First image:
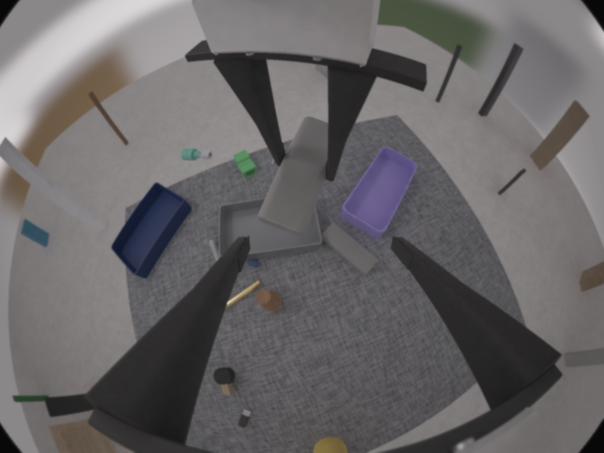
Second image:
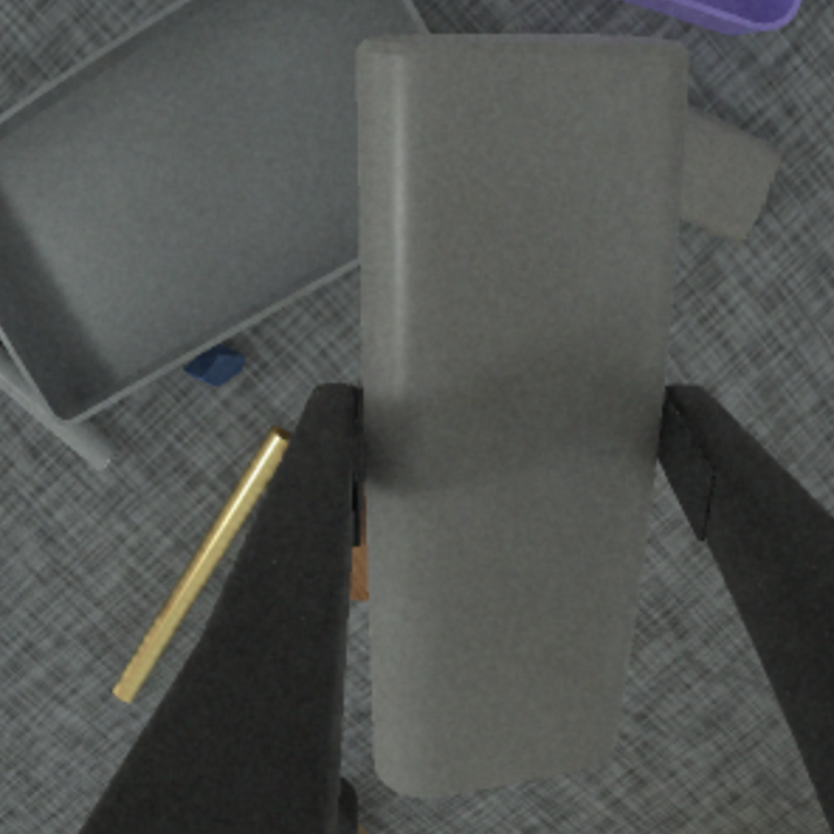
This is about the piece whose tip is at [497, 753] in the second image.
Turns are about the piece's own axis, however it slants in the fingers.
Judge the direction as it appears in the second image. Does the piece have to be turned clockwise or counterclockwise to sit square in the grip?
Clockwise
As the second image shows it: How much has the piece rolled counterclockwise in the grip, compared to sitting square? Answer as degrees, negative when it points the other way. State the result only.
+12
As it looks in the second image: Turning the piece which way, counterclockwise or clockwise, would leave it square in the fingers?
Clockwise
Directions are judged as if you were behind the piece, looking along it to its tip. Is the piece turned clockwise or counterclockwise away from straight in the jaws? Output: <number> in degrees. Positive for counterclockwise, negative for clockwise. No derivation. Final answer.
+12
